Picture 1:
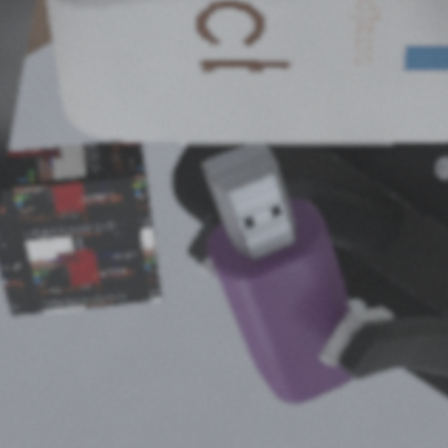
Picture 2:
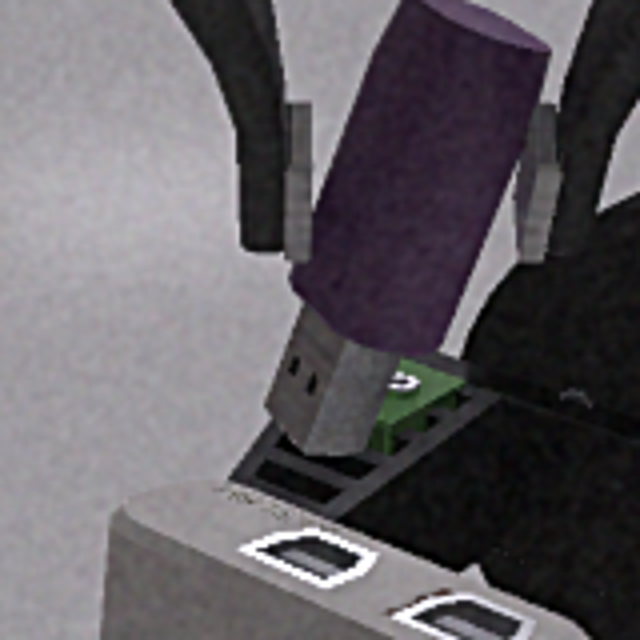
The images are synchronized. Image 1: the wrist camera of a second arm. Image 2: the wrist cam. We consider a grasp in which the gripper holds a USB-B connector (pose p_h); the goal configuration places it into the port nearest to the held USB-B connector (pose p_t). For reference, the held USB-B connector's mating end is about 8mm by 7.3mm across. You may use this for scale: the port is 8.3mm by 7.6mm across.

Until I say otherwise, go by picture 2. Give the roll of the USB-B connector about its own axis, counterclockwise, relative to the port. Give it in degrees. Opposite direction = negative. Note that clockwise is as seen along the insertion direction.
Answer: -22
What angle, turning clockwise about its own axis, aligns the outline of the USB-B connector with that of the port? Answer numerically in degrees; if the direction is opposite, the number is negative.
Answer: -22
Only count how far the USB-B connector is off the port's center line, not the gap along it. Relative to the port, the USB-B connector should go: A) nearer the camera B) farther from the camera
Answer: A
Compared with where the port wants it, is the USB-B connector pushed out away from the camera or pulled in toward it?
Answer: Pushed out
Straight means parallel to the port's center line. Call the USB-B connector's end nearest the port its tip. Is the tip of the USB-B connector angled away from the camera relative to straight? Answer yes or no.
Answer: yes
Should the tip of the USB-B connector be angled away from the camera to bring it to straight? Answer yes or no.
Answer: no
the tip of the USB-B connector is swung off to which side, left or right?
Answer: left
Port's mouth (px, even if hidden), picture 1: (253, 95)
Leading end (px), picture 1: (241, 165)
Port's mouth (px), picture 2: (314, 555)
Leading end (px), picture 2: (315, 434)
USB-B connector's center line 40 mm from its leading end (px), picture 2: (478, 21)
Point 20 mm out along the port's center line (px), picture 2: (341, 348)
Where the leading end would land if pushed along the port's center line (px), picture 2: (300, 549)
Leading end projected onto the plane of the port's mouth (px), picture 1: (238, 95)
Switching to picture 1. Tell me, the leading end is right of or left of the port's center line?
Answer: Left
